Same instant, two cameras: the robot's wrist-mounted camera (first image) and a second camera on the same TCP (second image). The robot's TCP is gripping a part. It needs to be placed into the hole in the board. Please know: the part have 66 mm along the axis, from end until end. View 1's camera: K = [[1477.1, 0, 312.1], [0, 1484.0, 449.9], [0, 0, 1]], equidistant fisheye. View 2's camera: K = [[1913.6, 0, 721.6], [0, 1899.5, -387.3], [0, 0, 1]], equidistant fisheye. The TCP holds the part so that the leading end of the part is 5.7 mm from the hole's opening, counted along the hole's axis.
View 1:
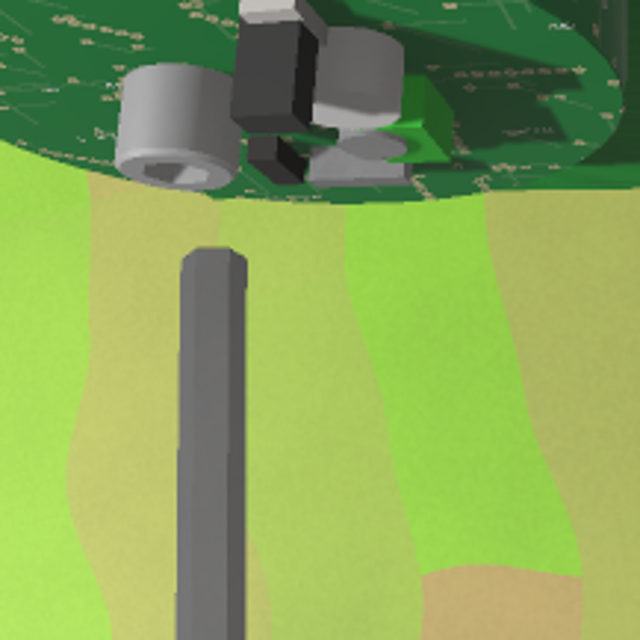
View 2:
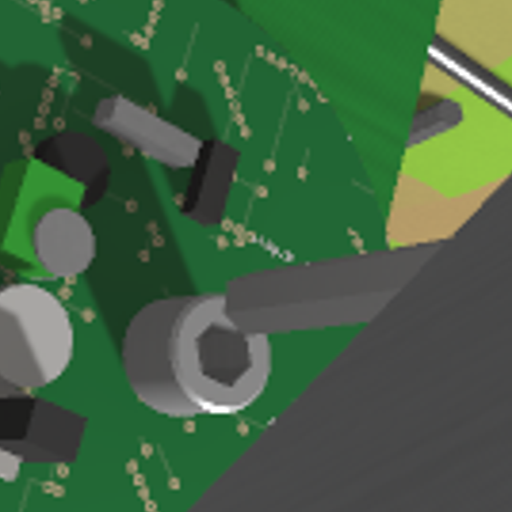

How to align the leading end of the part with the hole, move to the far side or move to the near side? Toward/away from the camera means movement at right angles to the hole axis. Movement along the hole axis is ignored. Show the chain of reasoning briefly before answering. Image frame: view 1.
View 1: tip at (214, 255), hole at (175, 173)
View 2: tip at (249, 303), hole at (223, 352)
Let g be the gap along the axis, d the offset away from view 1's camera, and s the offset to the right in view 1
s ≈ 3.5 mm
In view 1 it looks 5.7 mm out along the axis: 0.95 g + 0.3 d = 5.7
In view 2 it looks -3.4 mm across the axis (down is positive): -0.6 d - 0.8 s = -3.4
Solving: g = 5.7 mm, d = 1.0 mm
=> near side
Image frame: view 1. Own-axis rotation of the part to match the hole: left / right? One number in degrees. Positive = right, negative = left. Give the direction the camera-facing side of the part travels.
-22
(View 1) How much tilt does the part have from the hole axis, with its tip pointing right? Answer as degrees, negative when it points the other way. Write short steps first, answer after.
Tip at (214, 255)
20 mm back along its center line: (211, 522)
If it were straight, that would be at (188, 525)
The difference has a component of 21.9 px right
At about 13.96 px/mm, that's 21.9 / 13.96 = 1.6 mm
Its rear end leans asin(1.6 / 20) = 5° that way, so its tip points left
=> -5
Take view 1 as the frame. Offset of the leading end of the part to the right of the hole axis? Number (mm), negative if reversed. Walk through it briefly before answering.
Tip at (214, 255), hole at (175, 173)
Gap along the axis ≈ 5.7 mm
Pushed straight in, it lands at (221, 182)
Its miss has a component of 46.8 px right
Scale that way ≈ 13.36 px/mm
Offset = 46.8 / 13.36 = 3.5 mm
=> 3.5
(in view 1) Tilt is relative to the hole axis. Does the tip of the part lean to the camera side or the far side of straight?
It leans to the far side, by 6°.
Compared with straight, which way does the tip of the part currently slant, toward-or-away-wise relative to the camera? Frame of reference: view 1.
Away from the camera
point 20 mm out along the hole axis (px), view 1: (147, 440)
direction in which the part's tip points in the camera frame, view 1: [-0.01, -0.98, 0.22]
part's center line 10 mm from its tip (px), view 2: (319, 294)
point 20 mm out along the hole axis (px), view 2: (394, 335)
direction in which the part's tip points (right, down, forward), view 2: [-0.67, 0.36, 0.65]
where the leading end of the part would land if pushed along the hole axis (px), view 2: (205, 309)
